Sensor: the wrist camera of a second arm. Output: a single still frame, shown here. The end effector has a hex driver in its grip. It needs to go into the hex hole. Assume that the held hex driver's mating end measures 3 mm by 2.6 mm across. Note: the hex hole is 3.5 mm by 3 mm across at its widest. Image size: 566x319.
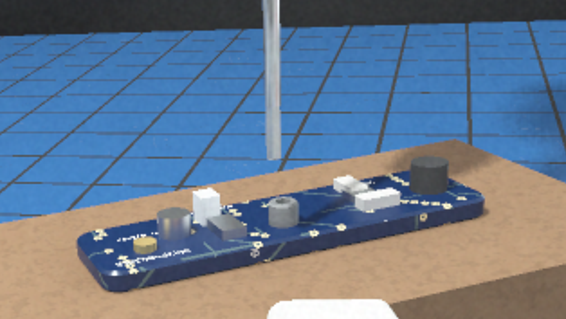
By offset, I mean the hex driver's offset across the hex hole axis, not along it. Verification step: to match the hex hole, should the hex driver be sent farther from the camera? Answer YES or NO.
YES
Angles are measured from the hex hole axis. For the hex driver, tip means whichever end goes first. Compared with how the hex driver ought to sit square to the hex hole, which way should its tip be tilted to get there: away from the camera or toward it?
Away from the camera
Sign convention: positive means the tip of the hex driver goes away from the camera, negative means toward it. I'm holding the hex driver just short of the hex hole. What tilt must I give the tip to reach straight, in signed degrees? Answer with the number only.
7
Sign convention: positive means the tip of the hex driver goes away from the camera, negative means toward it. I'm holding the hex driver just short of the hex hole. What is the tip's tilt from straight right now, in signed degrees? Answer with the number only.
-7
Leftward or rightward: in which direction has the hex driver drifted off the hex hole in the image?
Leftward
